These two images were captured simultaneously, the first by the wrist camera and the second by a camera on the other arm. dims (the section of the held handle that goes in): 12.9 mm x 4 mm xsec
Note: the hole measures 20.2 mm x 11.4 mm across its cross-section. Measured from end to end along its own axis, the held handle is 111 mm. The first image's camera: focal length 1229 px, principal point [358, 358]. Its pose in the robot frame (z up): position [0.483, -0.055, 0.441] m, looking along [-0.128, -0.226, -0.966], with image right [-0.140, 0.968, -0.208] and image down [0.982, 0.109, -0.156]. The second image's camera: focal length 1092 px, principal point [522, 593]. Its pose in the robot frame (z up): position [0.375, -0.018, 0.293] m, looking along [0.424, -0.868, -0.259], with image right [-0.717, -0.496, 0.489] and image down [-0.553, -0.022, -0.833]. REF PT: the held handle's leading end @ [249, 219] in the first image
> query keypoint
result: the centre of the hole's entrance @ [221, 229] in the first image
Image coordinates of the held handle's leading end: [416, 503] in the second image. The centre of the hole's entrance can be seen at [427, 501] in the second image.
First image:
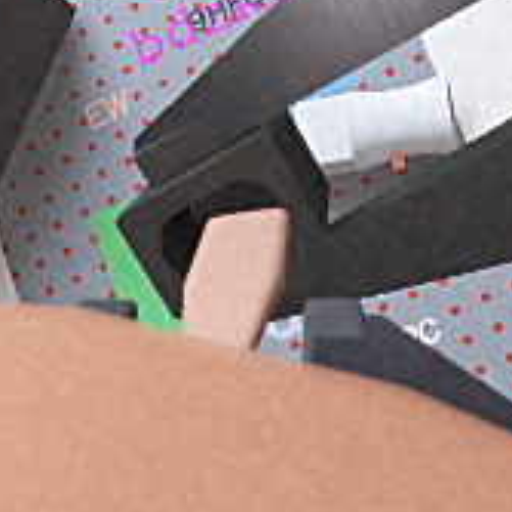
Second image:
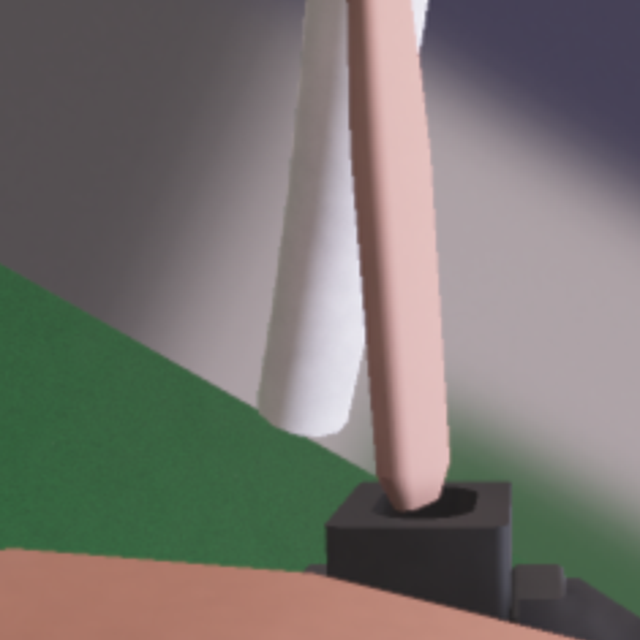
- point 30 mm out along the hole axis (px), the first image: [198, 275]
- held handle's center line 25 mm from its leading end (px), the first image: [239, 262]
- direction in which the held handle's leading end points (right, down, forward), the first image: [-0.03, -0.34, 0.94]
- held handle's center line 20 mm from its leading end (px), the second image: [403, 318]
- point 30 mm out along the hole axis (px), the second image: [420, 227]
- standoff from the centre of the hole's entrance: 1 mm
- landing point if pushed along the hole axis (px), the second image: [416, 509]
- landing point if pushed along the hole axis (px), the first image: [249, 219]
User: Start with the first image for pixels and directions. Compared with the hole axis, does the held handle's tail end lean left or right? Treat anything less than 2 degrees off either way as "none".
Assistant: none
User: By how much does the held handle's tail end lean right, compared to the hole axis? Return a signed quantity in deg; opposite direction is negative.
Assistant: 1
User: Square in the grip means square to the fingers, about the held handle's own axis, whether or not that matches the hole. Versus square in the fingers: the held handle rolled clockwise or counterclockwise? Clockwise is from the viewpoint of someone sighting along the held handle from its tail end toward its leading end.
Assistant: counterclockwise
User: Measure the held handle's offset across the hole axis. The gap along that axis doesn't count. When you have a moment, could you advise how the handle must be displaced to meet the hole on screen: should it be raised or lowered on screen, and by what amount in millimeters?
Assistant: Lowered, 2 mm
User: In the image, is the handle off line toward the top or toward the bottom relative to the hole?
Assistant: Toward the top
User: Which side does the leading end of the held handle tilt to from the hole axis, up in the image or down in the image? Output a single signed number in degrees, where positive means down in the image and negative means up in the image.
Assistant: -2
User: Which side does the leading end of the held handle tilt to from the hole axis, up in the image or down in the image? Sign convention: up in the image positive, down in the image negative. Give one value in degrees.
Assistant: 2
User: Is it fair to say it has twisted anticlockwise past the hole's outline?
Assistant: No
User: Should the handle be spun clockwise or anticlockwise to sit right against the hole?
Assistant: anticlockwise
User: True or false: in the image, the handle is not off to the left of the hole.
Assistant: True
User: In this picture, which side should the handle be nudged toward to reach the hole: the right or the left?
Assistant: It should be nudged toward the left.
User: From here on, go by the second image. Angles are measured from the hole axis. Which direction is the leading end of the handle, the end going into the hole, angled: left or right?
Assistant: right
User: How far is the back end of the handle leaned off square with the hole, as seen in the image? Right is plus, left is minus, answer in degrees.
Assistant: -3°
